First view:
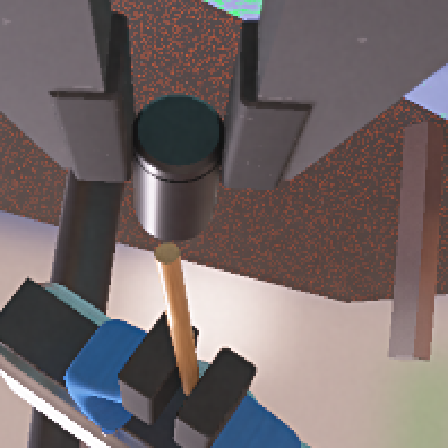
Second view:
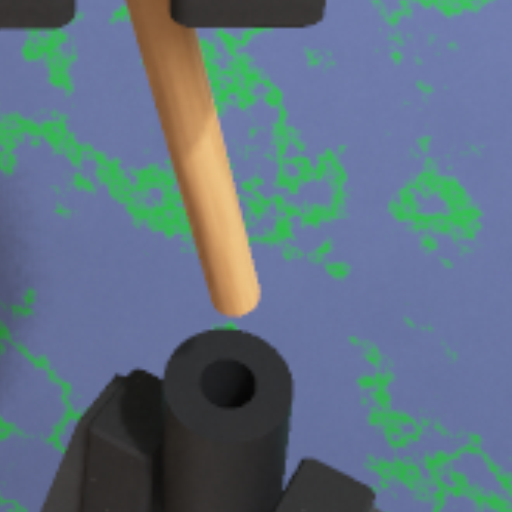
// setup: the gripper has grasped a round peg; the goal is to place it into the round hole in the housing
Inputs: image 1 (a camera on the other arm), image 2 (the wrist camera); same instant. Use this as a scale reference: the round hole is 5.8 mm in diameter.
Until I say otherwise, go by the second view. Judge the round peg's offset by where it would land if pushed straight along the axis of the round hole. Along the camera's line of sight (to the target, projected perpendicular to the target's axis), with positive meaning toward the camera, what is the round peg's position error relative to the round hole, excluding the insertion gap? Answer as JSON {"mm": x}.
{"mm": 2}
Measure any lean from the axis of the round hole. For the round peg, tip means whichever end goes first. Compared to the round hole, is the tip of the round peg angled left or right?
Right.
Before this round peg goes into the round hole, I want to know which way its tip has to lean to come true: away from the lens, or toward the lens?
Toward the lens
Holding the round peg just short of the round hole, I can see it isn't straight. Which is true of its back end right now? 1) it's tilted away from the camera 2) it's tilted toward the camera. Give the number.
2
